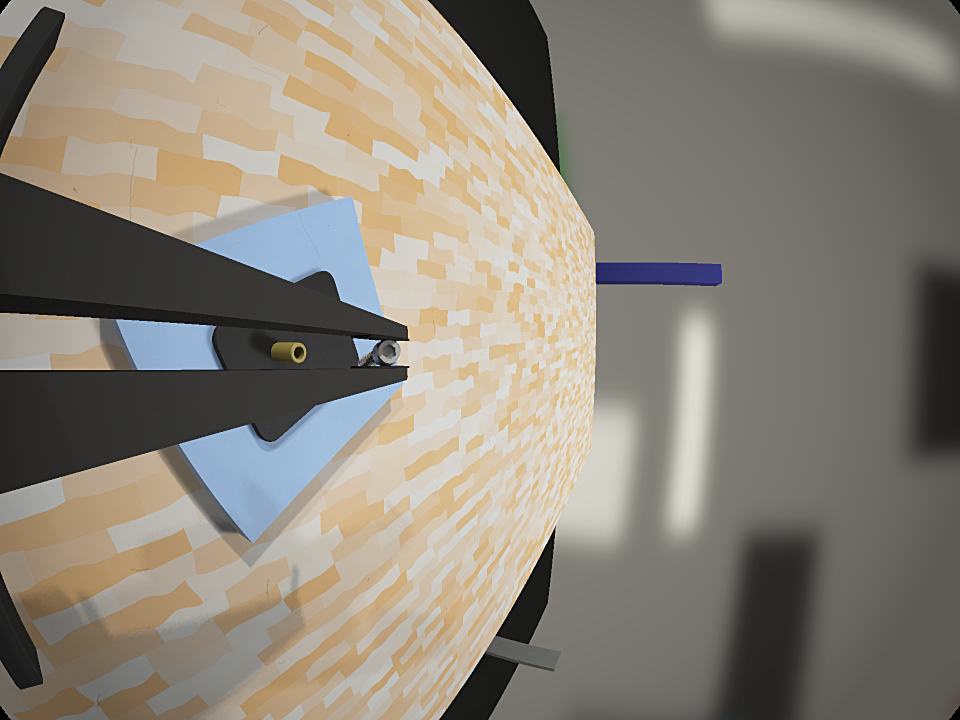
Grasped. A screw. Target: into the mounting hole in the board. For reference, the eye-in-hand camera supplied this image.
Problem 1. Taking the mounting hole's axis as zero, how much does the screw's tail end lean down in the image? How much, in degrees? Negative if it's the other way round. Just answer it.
-7.5
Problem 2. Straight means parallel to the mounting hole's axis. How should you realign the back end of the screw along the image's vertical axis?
Tilt it down
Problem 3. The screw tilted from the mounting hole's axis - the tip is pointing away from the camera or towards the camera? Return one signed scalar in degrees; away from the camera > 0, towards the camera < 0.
32.6
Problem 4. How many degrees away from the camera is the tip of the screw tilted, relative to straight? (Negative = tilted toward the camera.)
32.6°
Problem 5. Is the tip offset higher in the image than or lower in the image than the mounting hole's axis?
Lower
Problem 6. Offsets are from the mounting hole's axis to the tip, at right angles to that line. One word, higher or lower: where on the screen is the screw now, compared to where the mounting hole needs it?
lower
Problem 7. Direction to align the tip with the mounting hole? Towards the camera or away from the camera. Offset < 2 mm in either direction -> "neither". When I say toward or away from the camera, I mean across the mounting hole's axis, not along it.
Away
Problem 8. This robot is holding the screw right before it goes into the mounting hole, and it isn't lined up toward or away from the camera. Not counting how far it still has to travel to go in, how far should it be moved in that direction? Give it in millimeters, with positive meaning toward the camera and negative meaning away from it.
-3.0 mm
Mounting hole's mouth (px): x=299, y=353
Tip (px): x=364, y=362
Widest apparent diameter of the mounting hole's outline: 13 px
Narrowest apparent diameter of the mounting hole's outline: 10 px
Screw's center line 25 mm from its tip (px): x=386, y=352
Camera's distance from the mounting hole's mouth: 16.7 cm
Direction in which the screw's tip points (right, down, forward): [-0.54, 0.12, 0.83]
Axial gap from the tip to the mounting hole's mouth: 43.3 mm
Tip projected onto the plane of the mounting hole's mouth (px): x=293, y=357
